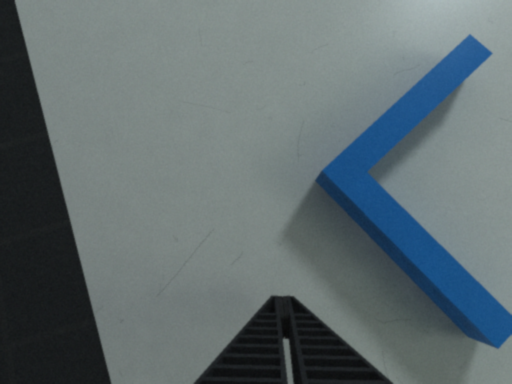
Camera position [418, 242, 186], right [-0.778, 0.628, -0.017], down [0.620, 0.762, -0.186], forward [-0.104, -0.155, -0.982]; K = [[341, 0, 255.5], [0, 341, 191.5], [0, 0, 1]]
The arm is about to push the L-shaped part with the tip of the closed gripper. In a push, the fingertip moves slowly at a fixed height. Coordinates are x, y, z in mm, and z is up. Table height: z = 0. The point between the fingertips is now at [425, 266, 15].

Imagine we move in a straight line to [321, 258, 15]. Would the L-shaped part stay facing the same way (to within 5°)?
Yes

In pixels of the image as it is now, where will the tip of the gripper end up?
[426, 160]
